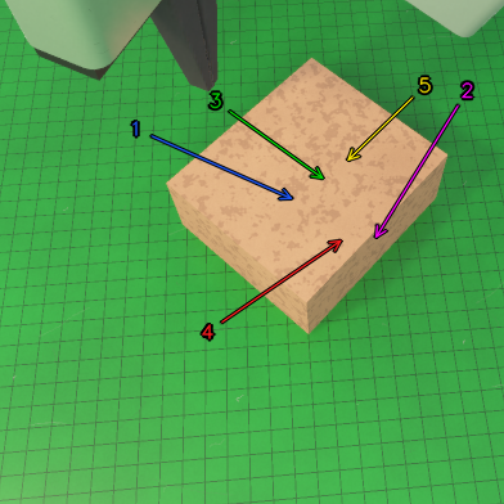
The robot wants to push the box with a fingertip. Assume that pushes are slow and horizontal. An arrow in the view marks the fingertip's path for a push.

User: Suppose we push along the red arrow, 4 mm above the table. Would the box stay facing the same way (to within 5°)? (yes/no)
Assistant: no
